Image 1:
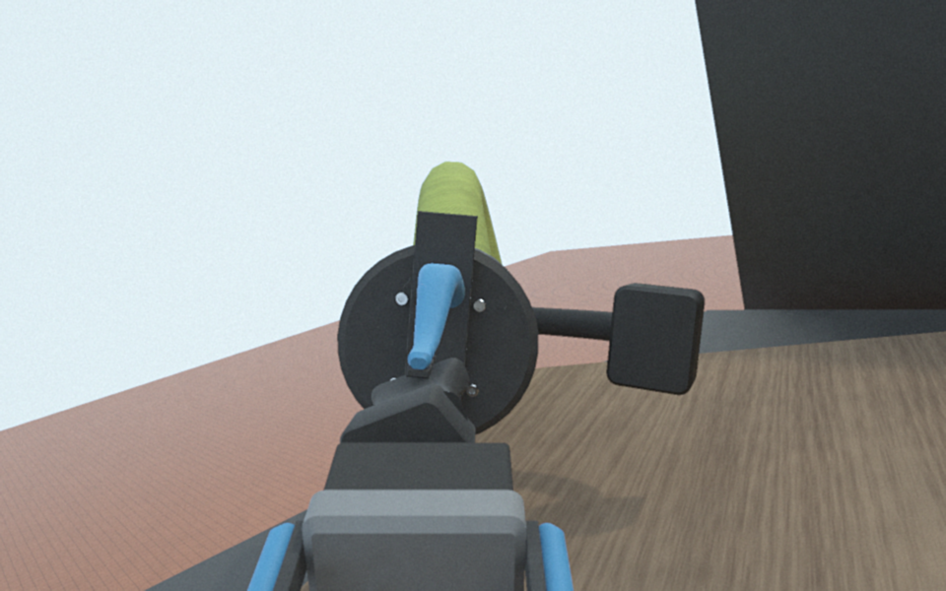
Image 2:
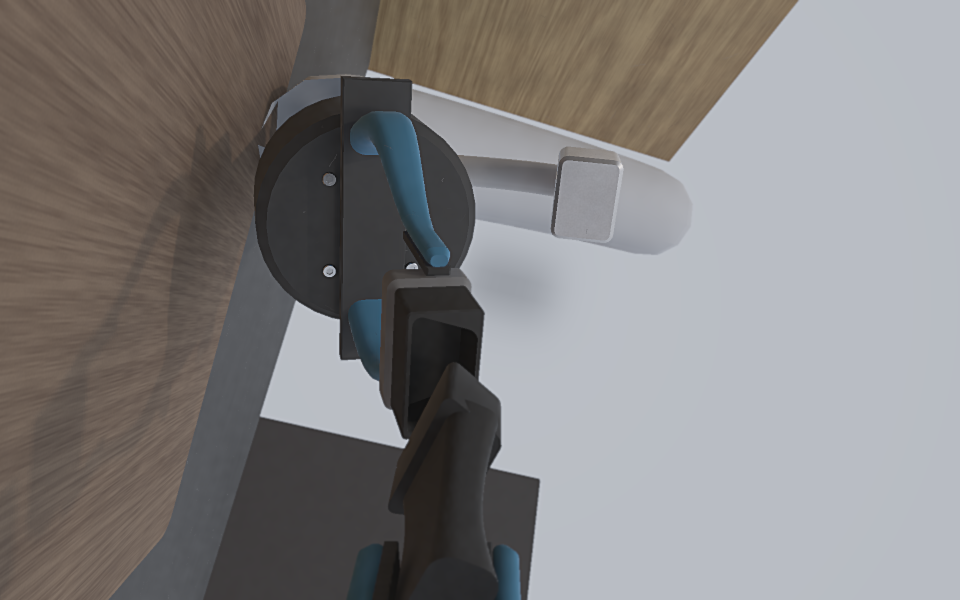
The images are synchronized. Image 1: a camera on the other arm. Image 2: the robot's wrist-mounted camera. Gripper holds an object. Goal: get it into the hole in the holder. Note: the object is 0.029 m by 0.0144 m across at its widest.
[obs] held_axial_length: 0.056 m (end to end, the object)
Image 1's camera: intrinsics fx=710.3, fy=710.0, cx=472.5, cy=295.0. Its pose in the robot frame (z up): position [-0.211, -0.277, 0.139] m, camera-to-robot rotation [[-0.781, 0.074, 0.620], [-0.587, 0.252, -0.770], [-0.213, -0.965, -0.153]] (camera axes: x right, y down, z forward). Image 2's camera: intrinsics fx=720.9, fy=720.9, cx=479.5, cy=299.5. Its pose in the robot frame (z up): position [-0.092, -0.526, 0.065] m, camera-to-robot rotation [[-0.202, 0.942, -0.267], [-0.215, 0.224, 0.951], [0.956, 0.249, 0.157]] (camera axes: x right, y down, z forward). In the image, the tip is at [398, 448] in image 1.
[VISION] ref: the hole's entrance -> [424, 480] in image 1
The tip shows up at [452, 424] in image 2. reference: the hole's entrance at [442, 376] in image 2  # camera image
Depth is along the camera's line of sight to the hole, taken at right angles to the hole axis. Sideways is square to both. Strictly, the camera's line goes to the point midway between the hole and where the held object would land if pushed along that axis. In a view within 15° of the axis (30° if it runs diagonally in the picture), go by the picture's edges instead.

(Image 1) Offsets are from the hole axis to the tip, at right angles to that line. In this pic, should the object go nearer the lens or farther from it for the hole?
Nearer
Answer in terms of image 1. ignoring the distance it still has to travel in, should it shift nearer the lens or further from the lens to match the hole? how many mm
nearer the lens, 0.9 mm
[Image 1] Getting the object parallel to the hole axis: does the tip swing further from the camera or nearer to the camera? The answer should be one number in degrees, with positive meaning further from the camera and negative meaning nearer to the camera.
18
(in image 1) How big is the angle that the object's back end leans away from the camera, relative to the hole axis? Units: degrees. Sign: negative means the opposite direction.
18
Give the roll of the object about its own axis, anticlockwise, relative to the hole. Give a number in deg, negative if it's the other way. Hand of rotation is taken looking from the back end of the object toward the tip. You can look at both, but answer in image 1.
-21
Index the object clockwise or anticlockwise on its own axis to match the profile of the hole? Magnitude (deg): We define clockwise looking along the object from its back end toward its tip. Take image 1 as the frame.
Anticlockwise, 21 degrees
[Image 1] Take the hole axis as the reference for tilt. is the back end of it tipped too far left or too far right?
right
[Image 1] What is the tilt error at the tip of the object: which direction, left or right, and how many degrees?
Left, 3°
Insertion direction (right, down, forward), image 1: [0.00, 0.39, -0.92]
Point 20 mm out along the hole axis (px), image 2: [467, 424]
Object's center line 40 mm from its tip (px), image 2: [438, 555]
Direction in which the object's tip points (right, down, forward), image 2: [0.02, -0.37, 0.93]
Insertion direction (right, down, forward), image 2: [-0.29, -0.39, 0.88]
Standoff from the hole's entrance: 10.4 mm
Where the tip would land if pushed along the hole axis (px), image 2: [440, 400]
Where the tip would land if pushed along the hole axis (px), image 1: [392, 480]
